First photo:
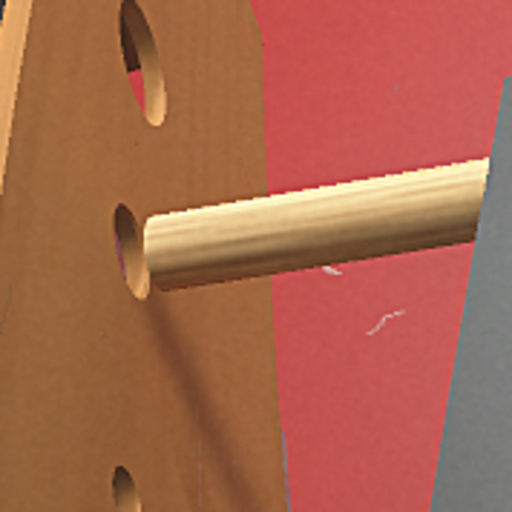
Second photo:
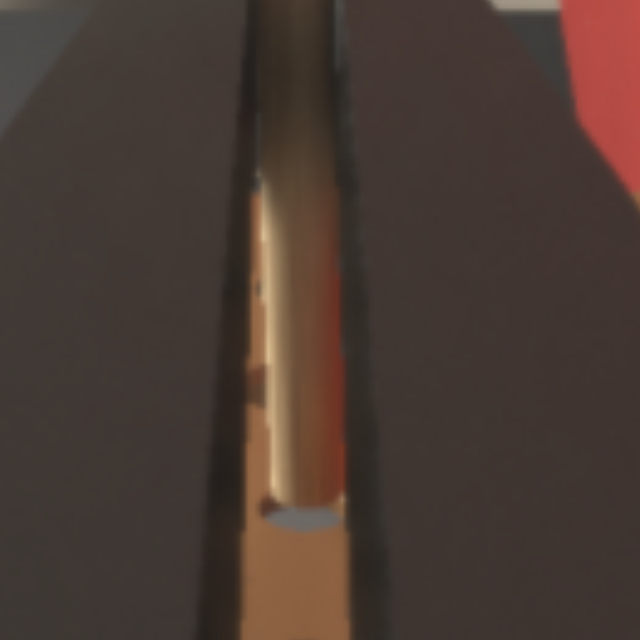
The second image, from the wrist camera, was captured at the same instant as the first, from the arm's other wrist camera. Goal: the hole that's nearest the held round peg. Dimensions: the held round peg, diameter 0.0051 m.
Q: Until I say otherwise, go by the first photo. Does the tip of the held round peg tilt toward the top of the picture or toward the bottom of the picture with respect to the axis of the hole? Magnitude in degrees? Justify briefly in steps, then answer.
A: Tip at x=158, y=254
20 mm back along its center line: x=446, y=206
If it were straight, that would be at x=446, y=186
The difference has a component of 18.8 px toward the bottom of the picture
At about 15.41 px/mm, that's 18.8 / 15.41 = 1.2 mm
Its back end leans asin(1.2 / 20) = 3° that way, so its tip points toward the top of the picture
Answer: 3° up
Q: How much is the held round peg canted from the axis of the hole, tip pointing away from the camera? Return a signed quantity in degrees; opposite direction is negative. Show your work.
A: If it were straight, the held round peg would be seen about 74° from end-on
It's seen about 68° from end-on
Its back end leans 74 - 68 = 6° nearer to the camera, so its tip points further from the camera
Answer: 6
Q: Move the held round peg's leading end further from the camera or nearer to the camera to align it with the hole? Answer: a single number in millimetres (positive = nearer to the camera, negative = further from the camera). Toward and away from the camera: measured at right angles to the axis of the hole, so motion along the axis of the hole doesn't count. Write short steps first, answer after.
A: The first photo: tip at x=158, y=254, hole at x=131, y=251
The second photo: tip at x=308, y=488, hole at x=304, y=507
Let g be the gap along the axis, d the offset away from the first photo's camera, and s the offset downward in the first photo
s ≈ 0.6 mm
In the first photo it looks 1.7 mm out along the axis: 0.95 g + 0.3 d = 1.7
In the second photo it looks 0.3 mm across the axis (right is positive): 0.72 d + 0.69 s = 0.3
Solving: g = 1.8 mm, d = -0.2 mm
Answer: -0.2
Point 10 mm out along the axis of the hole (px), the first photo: x=271, y=218
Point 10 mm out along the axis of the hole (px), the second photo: x=304, y=383
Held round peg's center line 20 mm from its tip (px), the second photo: x=300, y=243
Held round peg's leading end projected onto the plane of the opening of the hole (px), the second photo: x=308, y=511
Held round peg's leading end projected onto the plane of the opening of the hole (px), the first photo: x=133, y=260
